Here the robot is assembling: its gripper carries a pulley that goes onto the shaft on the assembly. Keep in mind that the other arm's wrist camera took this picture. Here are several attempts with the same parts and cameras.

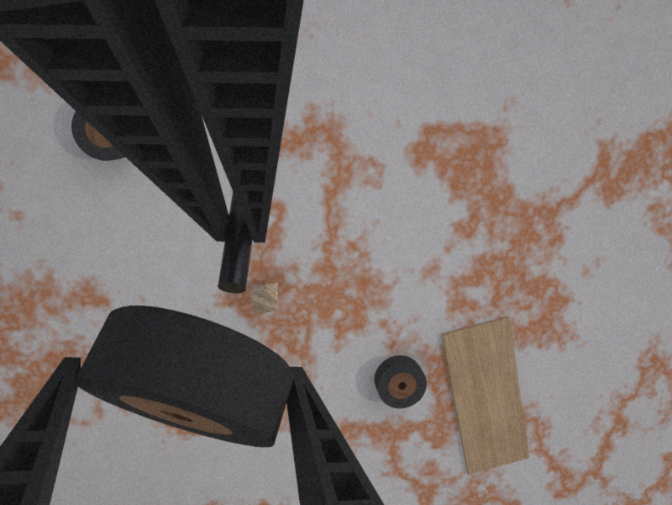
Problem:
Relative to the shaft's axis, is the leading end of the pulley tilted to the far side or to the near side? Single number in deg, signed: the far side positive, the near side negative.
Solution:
0
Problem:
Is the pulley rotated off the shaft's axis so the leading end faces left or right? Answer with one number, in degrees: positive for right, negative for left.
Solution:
12
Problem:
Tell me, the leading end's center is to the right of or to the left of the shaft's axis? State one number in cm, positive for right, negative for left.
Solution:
-0.41

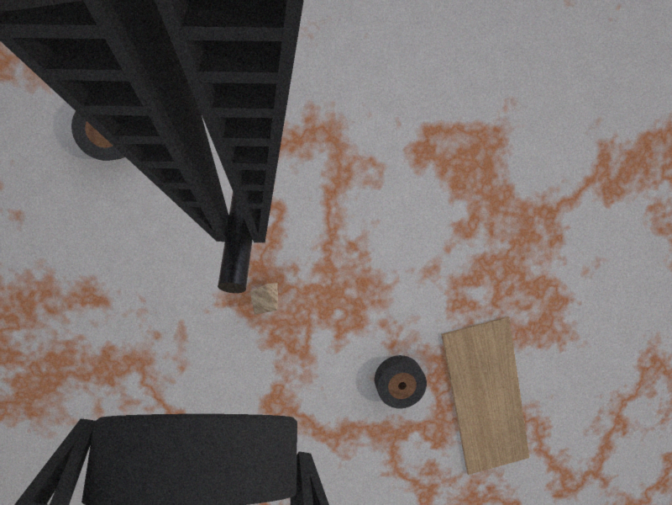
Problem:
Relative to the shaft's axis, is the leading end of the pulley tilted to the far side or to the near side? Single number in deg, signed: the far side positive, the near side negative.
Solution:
-5
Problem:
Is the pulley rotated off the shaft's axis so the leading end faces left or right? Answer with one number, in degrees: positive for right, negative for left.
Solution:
-4
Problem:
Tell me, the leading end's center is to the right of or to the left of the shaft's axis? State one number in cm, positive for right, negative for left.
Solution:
-0.25

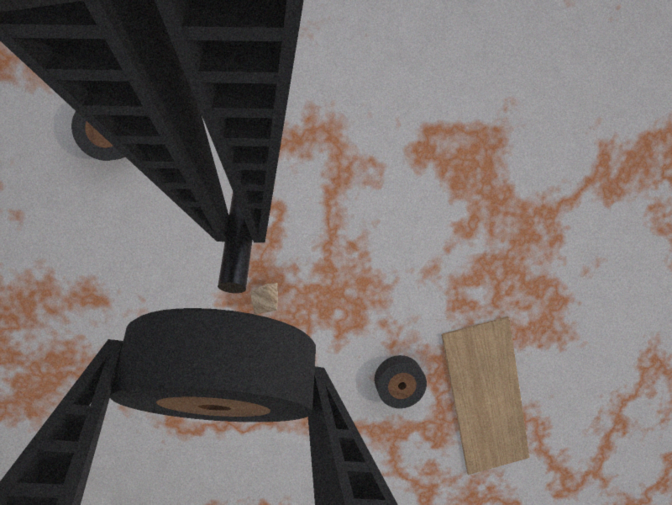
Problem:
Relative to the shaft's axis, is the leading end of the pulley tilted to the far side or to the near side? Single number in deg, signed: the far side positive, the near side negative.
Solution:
0
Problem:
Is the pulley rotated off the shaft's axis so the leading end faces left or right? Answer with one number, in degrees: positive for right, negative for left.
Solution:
0
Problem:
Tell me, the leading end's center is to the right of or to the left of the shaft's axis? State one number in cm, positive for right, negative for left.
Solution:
0.00

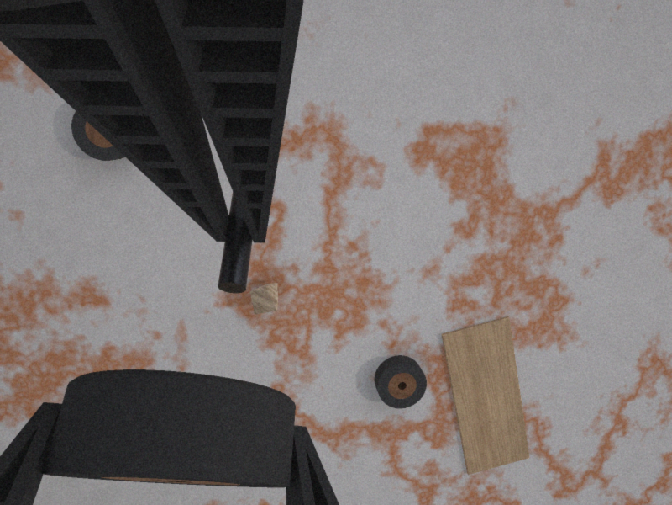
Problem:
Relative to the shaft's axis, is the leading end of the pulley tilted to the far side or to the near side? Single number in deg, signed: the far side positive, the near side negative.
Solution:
0
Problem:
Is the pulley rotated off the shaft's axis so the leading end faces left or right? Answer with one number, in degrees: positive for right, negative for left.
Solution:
0
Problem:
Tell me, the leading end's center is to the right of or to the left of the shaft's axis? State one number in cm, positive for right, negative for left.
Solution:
-0.55
